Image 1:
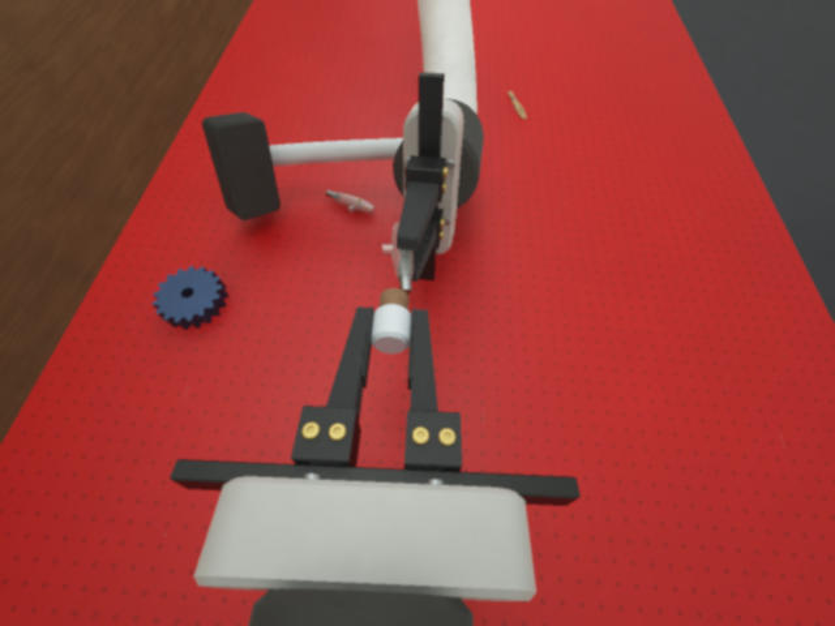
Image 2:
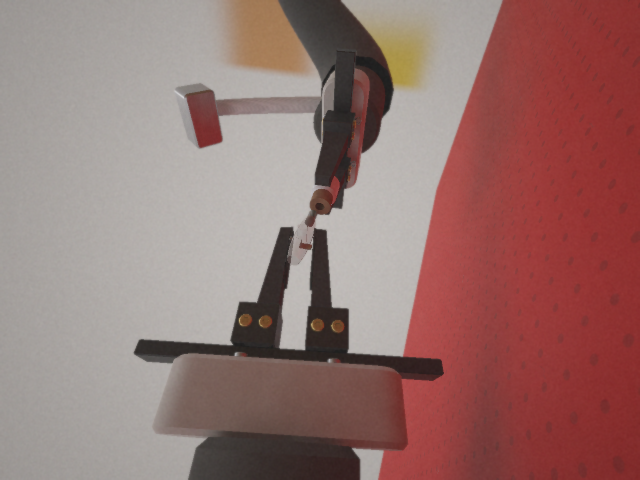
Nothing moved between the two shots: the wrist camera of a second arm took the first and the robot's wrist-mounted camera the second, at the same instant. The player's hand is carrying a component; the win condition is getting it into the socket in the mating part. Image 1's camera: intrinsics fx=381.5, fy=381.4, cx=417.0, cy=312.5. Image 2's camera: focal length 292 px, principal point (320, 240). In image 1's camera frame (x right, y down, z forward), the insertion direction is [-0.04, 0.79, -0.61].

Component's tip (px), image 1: (406, 292)
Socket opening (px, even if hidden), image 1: (394, 297)
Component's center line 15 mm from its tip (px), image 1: (403, 266)
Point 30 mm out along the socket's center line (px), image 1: (399, 249)
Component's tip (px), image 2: (313, 212)
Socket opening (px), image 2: (319, 206)
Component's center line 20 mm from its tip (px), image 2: (304, 233)
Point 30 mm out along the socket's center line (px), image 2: (306, 244)
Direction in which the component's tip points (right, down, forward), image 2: [0.21, -0.60, 0.77]
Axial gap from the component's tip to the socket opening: 0.5 mm
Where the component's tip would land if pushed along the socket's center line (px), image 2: (313, 212)
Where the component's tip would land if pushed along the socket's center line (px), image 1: (406, 292)
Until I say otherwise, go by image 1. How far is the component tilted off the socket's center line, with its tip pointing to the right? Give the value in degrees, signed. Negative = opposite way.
8
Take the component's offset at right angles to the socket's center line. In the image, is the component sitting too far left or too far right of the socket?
Right
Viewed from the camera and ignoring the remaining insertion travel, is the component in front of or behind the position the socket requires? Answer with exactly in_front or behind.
in_front
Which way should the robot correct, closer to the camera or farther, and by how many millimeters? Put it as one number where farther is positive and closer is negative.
+3.8 mm
